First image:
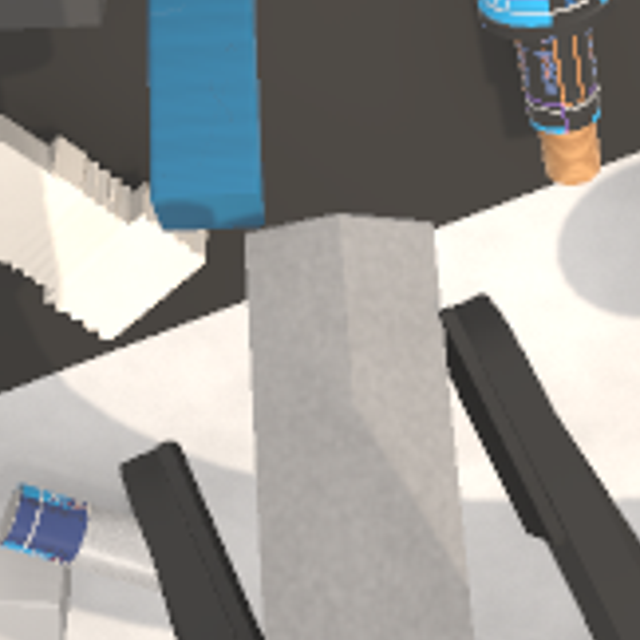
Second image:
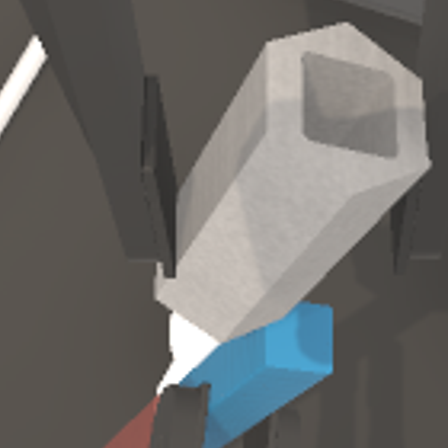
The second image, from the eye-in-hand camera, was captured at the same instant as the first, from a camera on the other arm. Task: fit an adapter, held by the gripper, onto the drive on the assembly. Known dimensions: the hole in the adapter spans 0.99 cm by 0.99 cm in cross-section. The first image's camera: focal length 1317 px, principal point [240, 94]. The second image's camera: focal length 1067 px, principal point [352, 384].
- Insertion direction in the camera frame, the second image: [-0.42, 0.26, 0.87]
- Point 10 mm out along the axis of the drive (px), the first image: [212, 324]
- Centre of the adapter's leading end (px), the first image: [337, 239]
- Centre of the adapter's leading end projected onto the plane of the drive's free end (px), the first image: [336, 227]
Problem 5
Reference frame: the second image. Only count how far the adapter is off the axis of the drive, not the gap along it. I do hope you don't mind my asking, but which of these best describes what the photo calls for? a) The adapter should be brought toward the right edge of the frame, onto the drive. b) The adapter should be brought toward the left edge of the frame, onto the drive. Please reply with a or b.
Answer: a
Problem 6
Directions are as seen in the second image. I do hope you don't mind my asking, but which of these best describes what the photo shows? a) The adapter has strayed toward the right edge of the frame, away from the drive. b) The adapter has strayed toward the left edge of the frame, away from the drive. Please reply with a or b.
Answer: b
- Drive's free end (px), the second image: [299, 335]
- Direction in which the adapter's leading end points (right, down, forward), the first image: [-0.05, -0.94, 0.34]
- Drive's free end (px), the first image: [209, 213]
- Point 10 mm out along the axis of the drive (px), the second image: [330, 310]
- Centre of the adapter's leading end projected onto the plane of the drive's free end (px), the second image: [217, 277]
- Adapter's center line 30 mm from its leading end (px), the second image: [311, 156]
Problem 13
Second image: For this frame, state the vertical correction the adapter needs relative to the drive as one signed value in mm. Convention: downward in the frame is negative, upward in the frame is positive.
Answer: -6.2 mm
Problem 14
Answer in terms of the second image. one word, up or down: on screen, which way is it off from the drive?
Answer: up
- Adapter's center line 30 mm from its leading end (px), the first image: [362, 585]
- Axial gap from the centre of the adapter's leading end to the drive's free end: 1.1 mm
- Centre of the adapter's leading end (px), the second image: [220, 274]
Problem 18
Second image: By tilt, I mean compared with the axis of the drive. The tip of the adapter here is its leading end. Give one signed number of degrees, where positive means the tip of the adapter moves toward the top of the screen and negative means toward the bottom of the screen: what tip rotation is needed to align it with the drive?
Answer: 3
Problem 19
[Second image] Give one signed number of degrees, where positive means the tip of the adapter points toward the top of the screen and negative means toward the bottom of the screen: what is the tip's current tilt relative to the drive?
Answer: -3
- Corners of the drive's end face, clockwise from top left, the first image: [149, 198], [260, 192], [265, 226], [161, 232]
